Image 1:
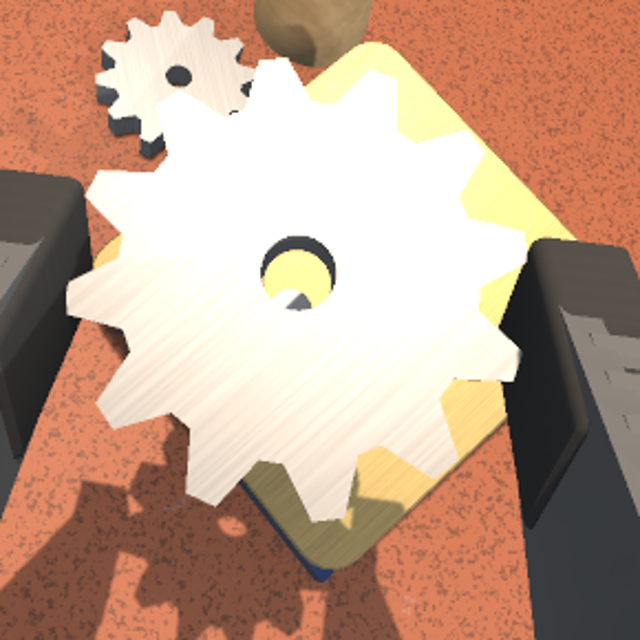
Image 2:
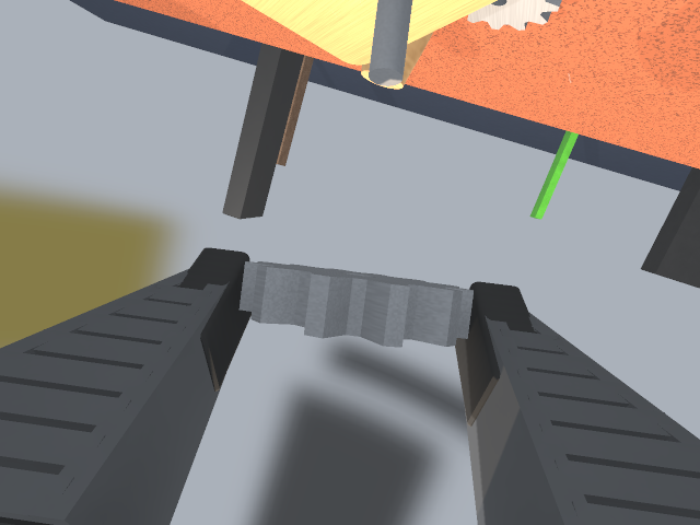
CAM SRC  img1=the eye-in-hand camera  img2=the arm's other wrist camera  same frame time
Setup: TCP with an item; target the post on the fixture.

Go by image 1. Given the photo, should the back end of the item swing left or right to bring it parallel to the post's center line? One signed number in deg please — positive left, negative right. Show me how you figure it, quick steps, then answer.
Leading end at (297,283)
10 mm back along its center line: (298,270)
If it were straight, that would be at (298,270)
The difference has a component of 0.0 px right
At about 10.39 px/mm, that's 0.0 / 10.39 = 0.0 mm
Its back end leans asin(0.0 / 10) = 0° that way
=> 0
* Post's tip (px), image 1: (290,311)
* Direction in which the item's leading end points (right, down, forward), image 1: [0.00, 0.24, 0.97]
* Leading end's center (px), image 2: (358,274)
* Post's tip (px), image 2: (385,77)
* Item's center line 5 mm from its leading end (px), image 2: (355,298)
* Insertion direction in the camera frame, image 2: [0.12, -0.99, 0.00]
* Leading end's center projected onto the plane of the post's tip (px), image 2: (383,75)
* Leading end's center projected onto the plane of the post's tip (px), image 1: (293,314)
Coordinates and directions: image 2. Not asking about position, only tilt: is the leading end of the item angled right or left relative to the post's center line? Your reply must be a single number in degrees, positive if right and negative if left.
0
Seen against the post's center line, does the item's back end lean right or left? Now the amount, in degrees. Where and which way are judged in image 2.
0°
